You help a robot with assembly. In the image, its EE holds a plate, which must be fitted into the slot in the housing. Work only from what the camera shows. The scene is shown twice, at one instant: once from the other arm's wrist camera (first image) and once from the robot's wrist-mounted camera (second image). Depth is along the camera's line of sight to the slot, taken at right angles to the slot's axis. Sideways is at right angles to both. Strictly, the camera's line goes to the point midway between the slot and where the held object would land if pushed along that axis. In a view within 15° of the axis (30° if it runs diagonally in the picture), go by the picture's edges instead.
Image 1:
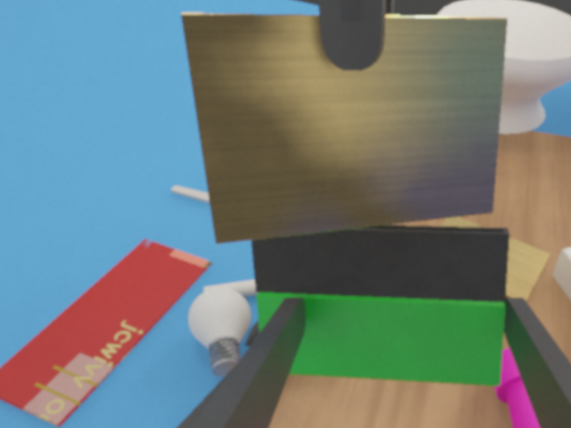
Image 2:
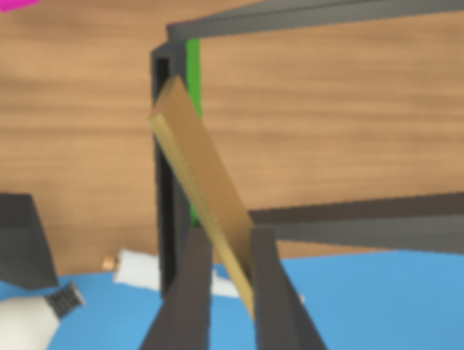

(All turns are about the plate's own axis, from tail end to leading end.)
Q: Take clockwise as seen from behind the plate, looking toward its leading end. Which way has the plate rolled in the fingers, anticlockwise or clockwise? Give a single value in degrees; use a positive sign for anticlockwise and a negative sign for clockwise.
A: 25
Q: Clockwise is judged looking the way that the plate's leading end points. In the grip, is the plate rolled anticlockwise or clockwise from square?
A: anticlockwise
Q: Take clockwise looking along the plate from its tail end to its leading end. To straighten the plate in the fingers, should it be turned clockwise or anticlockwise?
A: clockwise
